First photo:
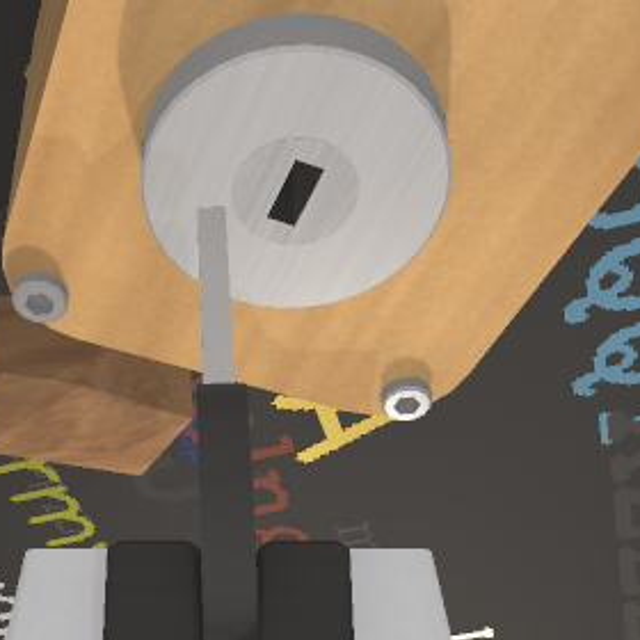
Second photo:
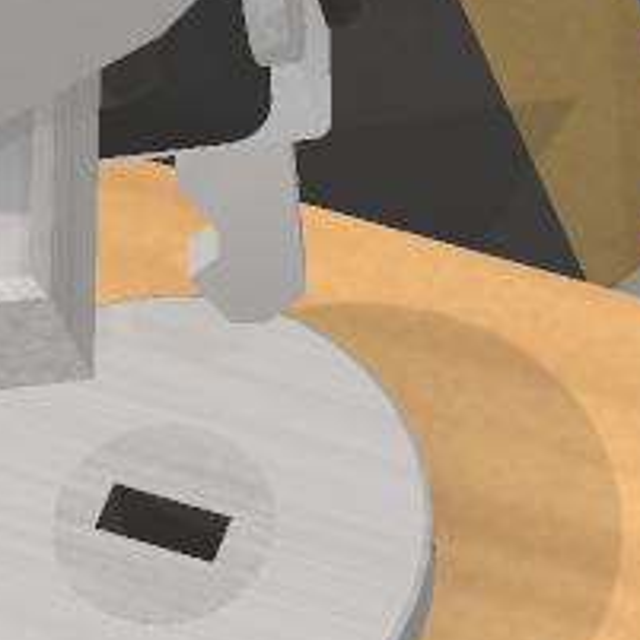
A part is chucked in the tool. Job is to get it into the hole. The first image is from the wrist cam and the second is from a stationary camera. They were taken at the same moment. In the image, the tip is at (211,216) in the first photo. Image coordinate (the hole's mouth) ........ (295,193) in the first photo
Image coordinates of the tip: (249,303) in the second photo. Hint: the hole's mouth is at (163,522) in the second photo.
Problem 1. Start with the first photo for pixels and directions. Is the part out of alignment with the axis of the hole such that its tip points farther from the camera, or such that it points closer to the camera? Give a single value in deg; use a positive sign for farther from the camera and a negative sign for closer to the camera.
1

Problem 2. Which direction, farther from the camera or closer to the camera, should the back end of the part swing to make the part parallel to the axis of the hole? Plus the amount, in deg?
Farther, 1°

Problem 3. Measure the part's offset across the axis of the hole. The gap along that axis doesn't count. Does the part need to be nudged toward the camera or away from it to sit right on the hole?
Away from it

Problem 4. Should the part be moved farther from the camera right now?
Yes

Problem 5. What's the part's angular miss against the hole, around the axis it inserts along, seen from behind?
21 degrees counterclockwise
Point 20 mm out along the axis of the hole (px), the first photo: (301,341)
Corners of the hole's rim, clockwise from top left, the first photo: (295,159), (324,169), (294,226), (266,217)
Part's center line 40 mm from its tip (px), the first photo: (226,586)
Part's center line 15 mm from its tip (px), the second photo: (231,171)
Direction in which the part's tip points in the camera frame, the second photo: [-0.01, 0.52, 0.86]
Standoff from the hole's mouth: 10 mm
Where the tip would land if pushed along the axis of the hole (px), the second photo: (263,392)
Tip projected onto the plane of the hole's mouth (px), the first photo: (211,142)

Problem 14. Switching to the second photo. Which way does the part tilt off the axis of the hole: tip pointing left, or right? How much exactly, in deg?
0°

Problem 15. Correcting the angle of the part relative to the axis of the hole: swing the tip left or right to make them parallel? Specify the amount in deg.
0°
